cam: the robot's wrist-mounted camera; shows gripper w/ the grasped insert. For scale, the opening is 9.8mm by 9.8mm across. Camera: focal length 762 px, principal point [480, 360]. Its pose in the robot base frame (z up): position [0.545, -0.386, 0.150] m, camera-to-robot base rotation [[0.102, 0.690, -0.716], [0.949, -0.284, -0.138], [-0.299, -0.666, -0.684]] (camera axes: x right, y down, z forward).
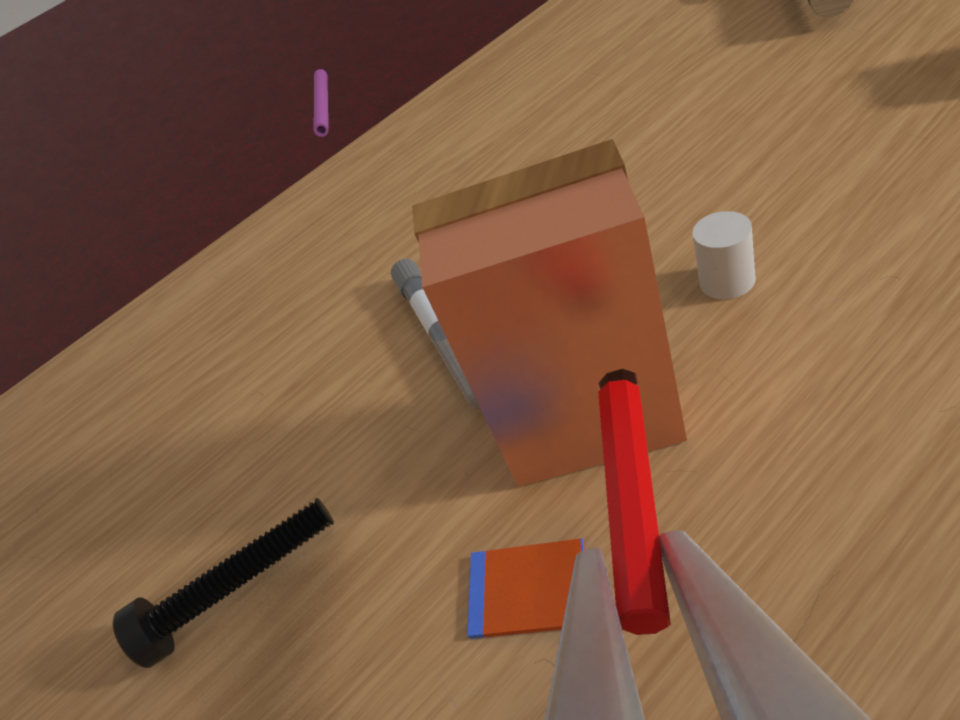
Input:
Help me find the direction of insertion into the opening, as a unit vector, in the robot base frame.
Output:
[-1.00, 0.00, 0.00]
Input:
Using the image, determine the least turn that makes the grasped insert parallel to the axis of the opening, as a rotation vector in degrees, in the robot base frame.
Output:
[0, 2, 9]
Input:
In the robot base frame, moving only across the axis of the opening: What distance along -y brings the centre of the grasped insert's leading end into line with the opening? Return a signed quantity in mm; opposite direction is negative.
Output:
-1
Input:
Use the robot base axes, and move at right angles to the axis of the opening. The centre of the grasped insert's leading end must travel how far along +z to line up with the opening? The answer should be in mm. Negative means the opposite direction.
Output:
-16
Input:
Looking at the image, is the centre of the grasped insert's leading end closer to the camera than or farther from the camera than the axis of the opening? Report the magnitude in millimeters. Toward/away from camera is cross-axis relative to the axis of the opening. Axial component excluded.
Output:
closer, 16 mm
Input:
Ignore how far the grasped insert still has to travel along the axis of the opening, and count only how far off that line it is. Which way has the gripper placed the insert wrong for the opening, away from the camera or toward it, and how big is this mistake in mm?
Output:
Toward the camera, 16 mm.
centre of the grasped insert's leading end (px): [619, 392]
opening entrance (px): [618, 383]
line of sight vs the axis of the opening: 48 degrees
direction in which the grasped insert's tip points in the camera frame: [0.05, -0.71, 0.71]
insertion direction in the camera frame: [-0.10, -0.69, 0.72]
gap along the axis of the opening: 17 mm
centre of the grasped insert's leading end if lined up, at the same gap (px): [634, 433]
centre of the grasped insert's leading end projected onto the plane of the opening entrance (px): [602, 342]
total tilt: 9 degrees
